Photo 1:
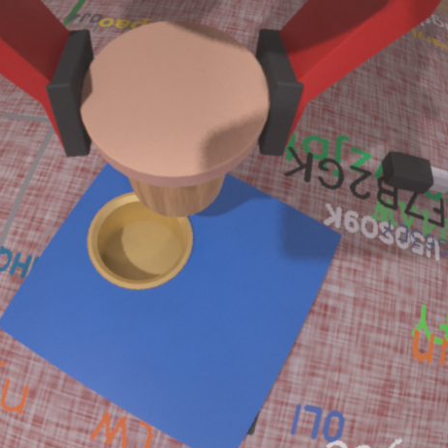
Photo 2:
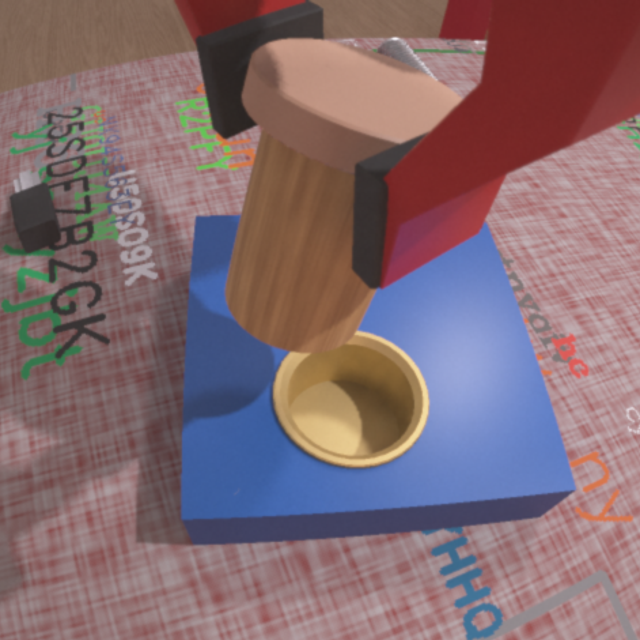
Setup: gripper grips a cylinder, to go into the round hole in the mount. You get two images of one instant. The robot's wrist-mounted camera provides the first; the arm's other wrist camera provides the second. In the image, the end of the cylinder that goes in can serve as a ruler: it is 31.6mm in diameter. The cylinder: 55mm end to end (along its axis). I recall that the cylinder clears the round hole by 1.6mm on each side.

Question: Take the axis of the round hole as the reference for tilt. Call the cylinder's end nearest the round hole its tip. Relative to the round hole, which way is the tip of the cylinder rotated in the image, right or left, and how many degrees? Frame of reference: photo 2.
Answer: Left, 9 degrees
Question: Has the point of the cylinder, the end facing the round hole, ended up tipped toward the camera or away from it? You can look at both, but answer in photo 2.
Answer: Toward the camera
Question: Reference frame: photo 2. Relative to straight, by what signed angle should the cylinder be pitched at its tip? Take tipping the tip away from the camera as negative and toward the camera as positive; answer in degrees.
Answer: -8°
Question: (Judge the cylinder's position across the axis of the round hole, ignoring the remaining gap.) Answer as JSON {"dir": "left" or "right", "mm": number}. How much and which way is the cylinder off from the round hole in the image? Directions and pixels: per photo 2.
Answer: {"dir": "left", "mm": 18.4}
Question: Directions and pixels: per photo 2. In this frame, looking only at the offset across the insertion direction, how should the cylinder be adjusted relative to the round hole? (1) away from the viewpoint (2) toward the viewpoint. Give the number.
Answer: 2
